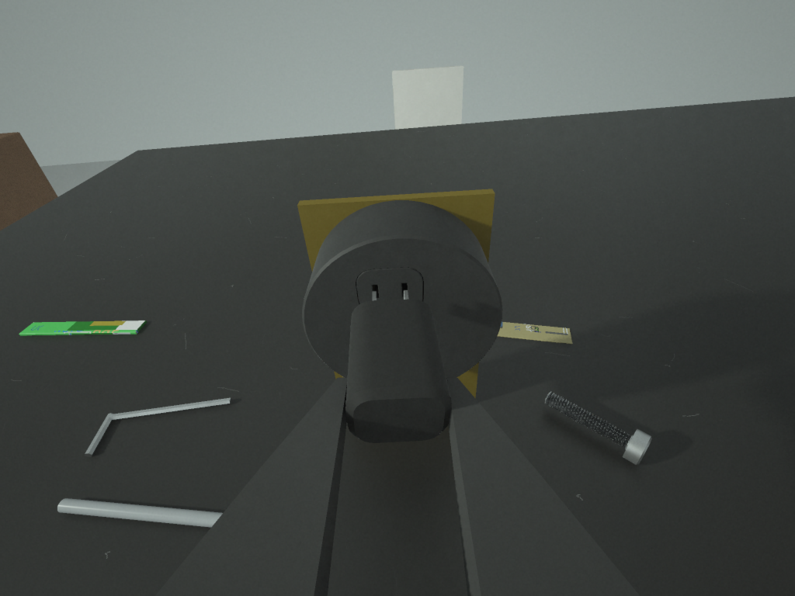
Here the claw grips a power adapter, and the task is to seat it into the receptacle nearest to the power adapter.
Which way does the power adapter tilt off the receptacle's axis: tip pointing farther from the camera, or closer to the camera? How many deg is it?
0 deg
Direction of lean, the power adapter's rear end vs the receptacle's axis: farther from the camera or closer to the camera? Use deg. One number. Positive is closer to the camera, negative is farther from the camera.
0
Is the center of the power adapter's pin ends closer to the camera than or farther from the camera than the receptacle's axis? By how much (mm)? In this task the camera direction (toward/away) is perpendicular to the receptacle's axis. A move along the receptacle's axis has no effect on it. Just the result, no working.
closer, 3.6 mm
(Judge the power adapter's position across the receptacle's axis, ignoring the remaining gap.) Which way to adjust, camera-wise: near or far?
Far.
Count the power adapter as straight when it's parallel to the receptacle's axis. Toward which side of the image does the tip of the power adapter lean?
Left
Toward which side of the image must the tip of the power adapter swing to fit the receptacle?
Right
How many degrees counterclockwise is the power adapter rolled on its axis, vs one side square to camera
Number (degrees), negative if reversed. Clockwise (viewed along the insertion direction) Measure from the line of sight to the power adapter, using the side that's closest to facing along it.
-3
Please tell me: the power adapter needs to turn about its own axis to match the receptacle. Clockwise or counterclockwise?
counterclockwise
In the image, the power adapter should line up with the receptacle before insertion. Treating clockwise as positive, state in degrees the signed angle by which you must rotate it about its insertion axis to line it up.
-3°
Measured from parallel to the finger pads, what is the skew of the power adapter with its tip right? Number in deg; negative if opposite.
-3
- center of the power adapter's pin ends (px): (390, 296)
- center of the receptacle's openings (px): (390, 291)
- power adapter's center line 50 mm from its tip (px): (397, 391)
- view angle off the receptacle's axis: 35 deg
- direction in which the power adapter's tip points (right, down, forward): [-0.06, -0.58, 0.81]
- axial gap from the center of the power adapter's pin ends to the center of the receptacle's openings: 9.1 mm
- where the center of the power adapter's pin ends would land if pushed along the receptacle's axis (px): (390, 284)
